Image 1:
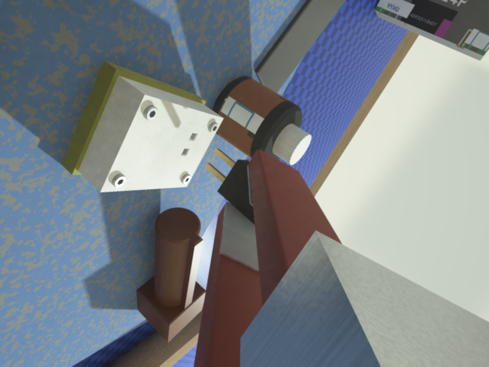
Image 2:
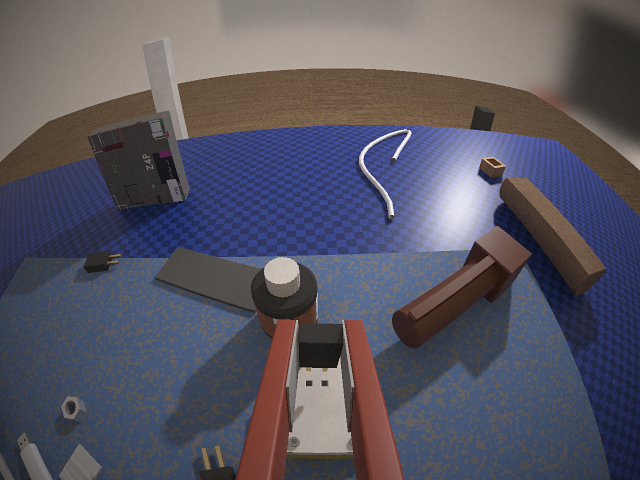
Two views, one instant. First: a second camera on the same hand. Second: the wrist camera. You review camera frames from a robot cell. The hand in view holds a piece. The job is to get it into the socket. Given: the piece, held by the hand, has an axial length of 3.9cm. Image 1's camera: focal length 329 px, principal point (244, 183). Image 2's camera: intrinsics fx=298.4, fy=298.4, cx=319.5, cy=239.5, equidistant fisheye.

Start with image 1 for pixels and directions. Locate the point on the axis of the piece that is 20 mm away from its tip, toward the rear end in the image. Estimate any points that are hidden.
(243, 184)
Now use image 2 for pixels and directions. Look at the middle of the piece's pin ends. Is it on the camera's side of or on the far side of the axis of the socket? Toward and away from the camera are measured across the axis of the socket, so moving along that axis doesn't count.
far side
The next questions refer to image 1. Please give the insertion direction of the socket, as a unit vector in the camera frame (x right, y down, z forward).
[-0.75, -0.56, 0.35]
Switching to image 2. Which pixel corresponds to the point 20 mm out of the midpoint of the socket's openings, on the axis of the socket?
(316, 370)
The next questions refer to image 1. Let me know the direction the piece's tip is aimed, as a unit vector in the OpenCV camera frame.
[-0.72, -0.61, 0.34]
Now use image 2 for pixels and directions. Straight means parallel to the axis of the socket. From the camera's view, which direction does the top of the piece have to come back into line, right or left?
Left
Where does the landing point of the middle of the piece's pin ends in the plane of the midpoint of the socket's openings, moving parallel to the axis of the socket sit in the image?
(316, 376)
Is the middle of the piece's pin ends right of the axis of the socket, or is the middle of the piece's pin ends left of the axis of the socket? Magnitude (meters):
right, 0.0001 m
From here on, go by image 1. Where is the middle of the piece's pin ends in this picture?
(211, 157)
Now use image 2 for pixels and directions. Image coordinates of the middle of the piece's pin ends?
(316, 369)
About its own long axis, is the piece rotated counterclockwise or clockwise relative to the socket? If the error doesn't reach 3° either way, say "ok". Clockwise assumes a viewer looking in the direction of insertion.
ok
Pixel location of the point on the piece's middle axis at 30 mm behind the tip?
(320, 343)
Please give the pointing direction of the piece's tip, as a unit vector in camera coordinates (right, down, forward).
[-0.06, 0.72, 0.69]
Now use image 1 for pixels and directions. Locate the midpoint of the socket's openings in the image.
(189, 144)
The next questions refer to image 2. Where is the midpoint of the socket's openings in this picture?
(316, 383)
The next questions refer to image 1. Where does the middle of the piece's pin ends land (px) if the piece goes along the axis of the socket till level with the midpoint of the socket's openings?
(194, 145)
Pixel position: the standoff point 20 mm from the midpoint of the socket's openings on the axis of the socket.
(221, 168)
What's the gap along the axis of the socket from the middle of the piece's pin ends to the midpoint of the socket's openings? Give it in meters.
0.0110 m
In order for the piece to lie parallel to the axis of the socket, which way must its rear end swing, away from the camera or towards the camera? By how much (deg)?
towards, 1°
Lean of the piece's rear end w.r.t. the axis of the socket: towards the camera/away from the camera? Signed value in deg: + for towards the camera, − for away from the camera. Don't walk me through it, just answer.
-1
